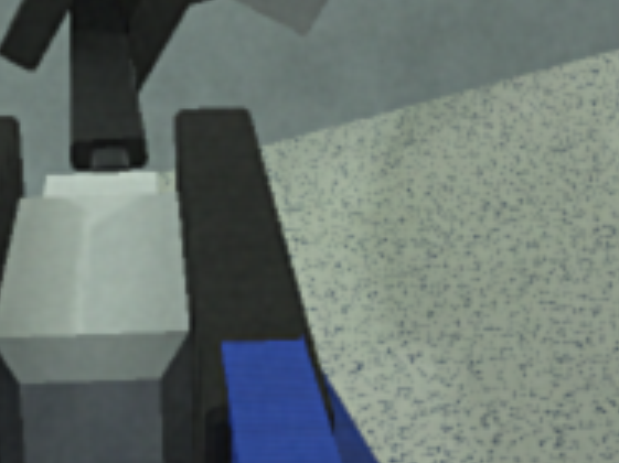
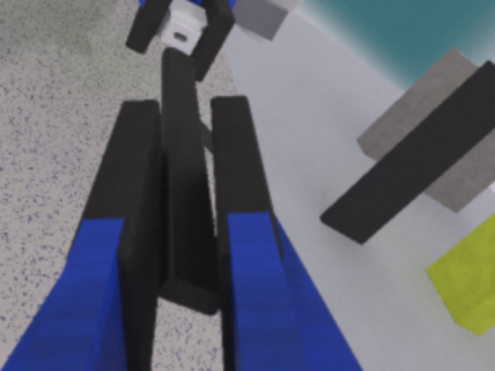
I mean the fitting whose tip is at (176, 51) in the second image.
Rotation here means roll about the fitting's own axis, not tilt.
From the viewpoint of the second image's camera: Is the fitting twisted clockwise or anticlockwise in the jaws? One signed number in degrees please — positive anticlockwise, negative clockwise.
-31
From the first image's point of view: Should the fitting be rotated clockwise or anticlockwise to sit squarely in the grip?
clockwise
